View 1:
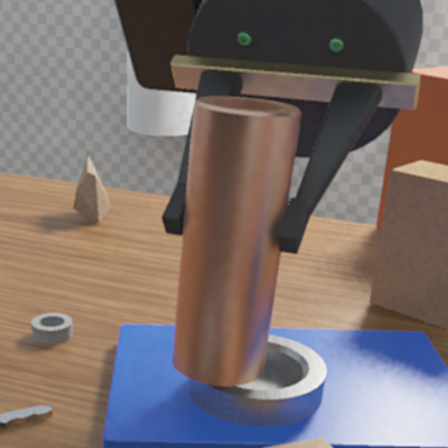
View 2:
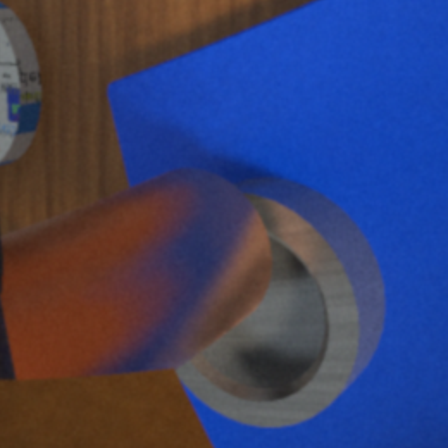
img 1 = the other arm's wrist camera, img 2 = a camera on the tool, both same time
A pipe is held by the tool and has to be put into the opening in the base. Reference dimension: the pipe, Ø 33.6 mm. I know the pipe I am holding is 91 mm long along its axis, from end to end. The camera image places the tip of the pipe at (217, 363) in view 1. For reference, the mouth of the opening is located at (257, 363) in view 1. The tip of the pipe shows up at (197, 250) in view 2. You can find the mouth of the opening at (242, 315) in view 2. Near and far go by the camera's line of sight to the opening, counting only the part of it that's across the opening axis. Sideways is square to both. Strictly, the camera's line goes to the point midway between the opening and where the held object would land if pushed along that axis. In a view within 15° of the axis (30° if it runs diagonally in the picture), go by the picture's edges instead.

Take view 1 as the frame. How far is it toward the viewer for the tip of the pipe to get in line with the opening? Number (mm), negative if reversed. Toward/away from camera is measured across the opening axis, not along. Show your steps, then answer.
View 1: tip at (217, 363), opening at (257, 363)
View 2: tip at (197, 250), opening at (242, 315)
Let g be the gap along the axis, d the offset away from view 1's camera, and s the offset to the right in view 1
s ≈ -14.4 mm
In view 1 it looks -1.4 mm out along the axis: 0.88 g + 0.47 d + 0.01 s = -1.4
In view 2 it looks 0.6 mm out along the axis: 0.67 g - 0.63 d + 0.39 s = 0.6
Solving: g = 2.5 mm, d = -7.3 mm
Answer: -7.3
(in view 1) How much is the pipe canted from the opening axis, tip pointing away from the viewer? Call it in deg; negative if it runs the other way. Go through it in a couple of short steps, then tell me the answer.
Tip at (217, 363)
50 mm back along its center line: (233, 230)
If it were straight, that would be at (225, 231)
The difference has a component of 2.0 px away from the viewer
At about 0.97 px/mm, that's 2.0 / 0.97 = 2.1 mm
Its back end leans asin(2.1 / 50) = 2° that way, so its tip points toward the viewer
Answer: -2
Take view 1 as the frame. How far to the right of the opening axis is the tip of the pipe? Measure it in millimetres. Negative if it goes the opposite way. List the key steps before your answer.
Tip at (217, 363), opening at (257, 363)
Gap along the axis ≈ 2.5 mm
Pushed straight in, it lands at (217, 369)
Its miss has a component of 39.3 px to the left
Scale that way ≈ 2.73 px/mm
Offset = 39.3 / 2.73 = 14.4 mm
Answer: -14.4
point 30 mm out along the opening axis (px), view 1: (263, 288)
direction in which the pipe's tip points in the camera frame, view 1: [-0.09, 0.90, 0.43]
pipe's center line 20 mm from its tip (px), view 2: (128, 288)
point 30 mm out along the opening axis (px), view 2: (132, 379)
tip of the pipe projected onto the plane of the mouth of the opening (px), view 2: (205, 246)
